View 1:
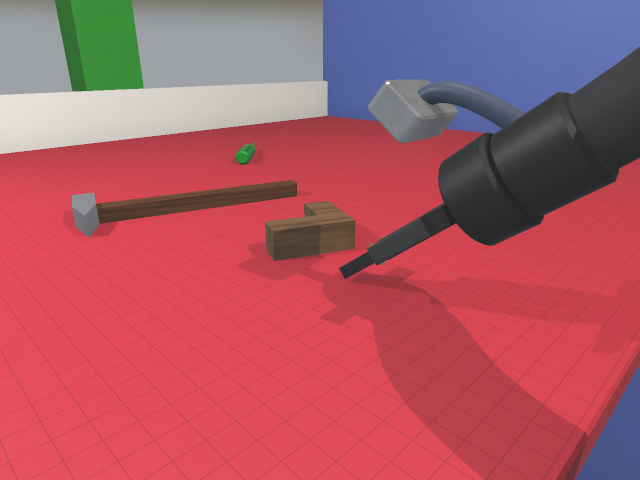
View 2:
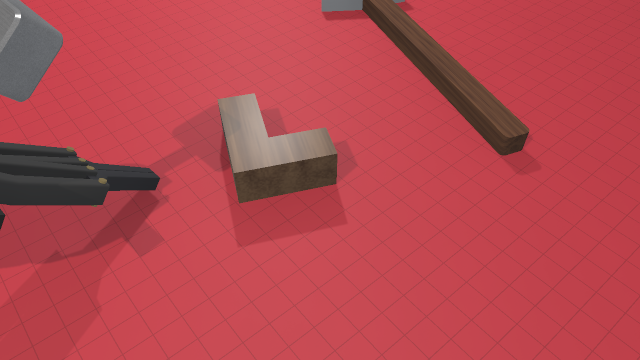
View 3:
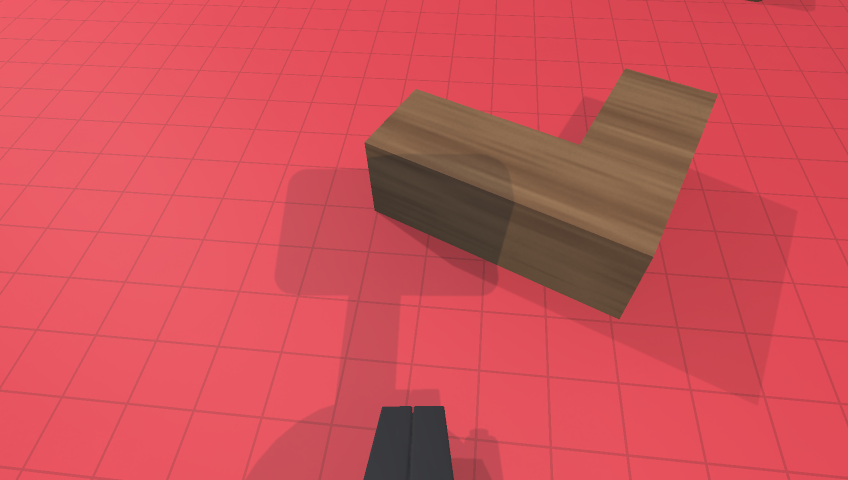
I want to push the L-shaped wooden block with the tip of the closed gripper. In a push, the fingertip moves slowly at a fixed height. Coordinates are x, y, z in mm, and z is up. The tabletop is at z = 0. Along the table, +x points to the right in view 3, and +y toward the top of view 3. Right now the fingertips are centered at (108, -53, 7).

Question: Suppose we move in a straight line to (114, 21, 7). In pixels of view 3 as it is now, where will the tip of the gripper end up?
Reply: (435, 195)

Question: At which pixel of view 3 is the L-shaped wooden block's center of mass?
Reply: (555, 182)

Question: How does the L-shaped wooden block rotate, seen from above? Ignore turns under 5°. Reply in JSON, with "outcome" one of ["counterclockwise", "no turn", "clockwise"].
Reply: {"outcome": "clockwise"}

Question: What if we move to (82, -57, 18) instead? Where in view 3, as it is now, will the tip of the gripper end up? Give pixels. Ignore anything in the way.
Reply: (291, 428)
